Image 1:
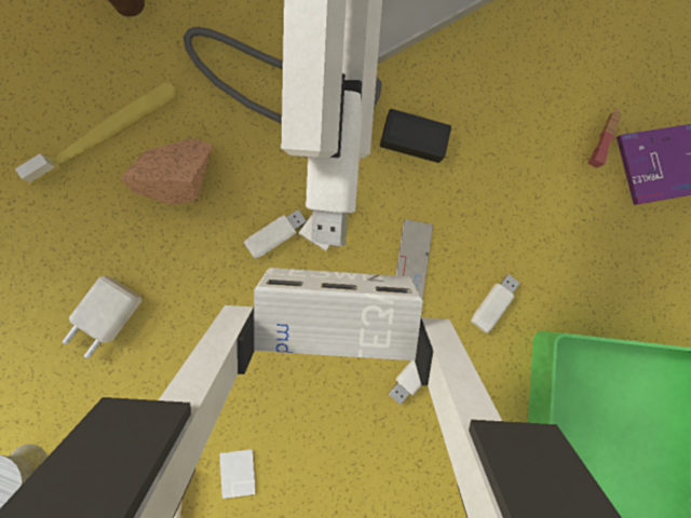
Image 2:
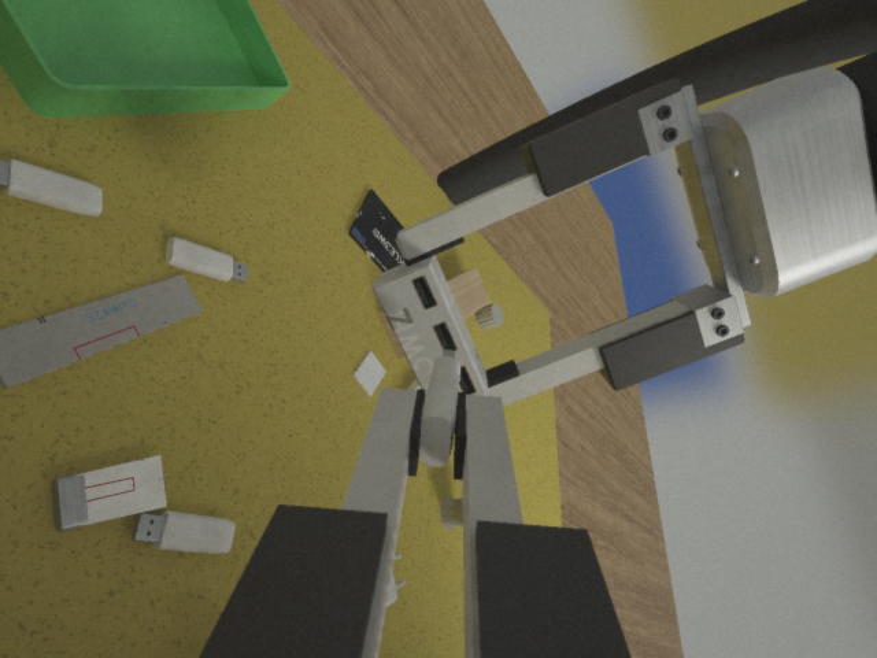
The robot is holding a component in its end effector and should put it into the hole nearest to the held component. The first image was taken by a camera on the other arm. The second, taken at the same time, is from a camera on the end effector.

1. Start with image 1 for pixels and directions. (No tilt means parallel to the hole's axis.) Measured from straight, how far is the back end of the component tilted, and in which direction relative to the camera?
3°, away from the camera

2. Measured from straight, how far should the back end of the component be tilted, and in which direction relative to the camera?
3°, toward the camera

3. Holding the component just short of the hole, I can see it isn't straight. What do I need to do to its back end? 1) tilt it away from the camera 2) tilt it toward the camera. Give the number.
2

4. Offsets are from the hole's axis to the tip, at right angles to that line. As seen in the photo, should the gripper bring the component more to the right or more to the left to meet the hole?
It should bring it more to the right.

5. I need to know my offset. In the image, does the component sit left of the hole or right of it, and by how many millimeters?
Left of it, 4.8 mm

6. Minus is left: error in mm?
-4.8 mm
